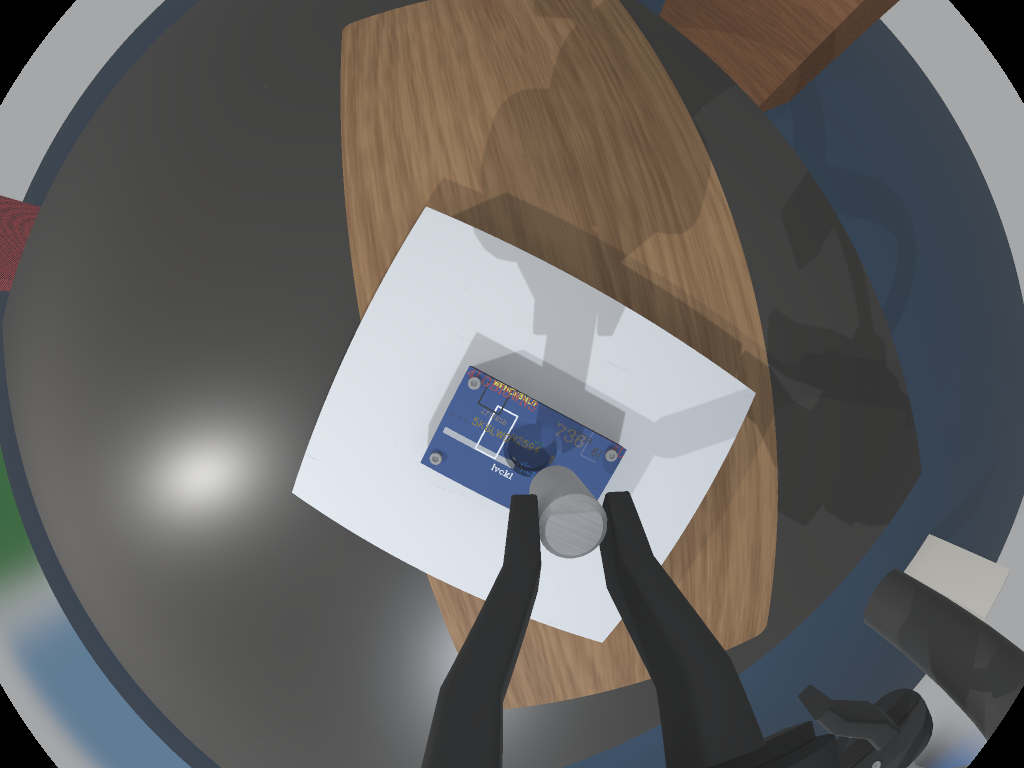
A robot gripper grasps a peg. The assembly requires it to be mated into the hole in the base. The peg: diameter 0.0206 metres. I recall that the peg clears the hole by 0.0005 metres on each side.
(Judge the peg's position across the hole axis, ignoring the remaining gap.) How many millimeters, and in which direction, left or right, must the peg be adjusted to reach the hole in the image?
3.5 mm, left
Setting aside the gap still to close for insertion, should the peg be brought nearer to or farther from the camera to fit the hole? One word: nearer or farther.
nearer
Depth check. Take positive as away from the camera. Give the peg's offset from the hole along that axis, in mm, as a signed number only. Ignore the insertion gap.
+15.1
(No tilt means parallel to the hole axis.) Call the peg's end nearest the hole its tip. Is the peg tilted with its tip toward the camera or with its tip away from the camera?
It's tilted 2° with its tip away from the camera.
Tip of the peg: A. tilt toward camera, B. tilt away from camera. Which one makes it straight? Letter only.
A
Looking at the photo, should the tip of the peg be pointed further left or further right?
It should be pointed further right.
